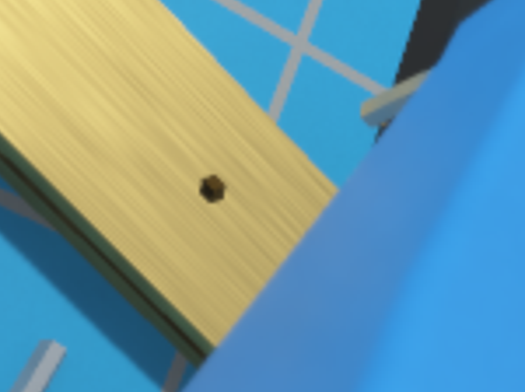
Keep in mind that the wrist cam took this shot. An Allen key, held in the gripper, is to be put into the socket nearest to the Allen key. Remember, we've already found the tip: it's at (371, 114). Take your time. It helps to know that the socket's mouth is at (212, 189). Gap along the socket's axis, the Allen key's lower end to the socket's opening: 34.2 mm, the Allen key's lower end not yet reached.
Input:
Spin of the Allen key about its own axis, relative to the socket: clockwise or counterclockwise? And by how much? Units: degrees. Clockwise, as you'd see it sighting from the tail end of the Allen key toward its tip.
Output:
Unclear from this view: probably between 22° clockwise and 11° counterclockwise. A closer look or another angle would help.
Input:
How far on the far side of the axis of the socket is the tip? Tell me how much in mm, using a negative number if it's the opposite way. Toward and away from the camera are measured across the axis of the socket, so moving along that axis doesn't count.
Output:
0
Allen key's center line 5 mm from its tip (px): (397, 101)
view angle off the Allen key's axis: 38°
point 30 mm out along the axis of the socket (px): (349, 124)
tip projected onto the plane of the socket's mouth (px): (212, 189)
